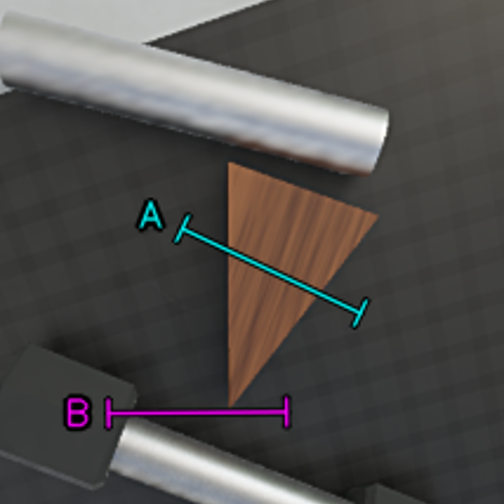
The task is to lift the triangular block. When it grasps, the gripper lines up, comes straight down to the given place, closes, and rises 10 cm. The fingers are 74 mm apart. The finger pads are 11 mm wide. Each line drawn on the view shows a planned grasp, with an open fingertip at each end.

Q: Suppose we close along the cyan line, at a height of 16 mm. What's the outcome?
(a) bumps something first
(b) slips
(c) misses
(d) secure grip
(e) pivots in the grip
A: d
